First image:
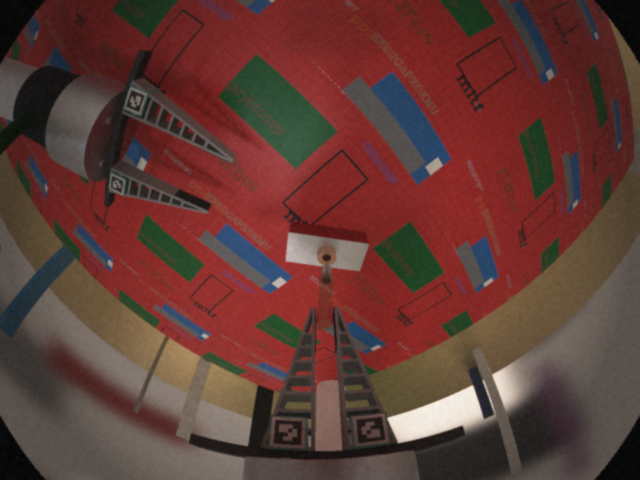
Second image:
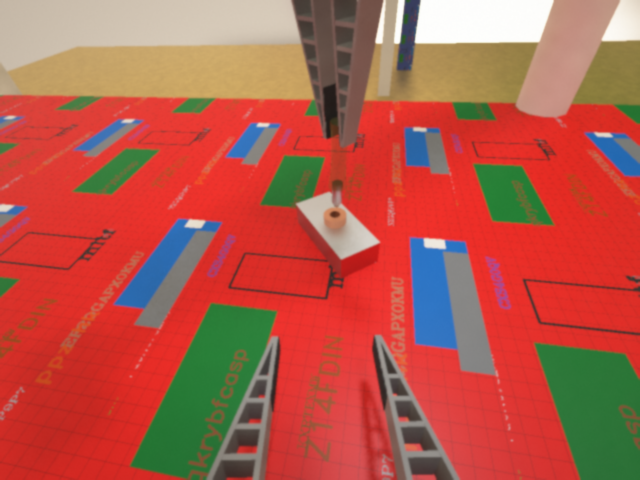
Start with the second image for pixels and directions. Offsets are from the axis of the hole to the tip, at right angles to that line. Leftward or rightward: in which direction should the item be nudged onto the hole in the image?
Leftward
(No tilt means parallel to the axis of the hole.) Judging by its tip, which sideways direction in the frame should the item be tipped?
Right
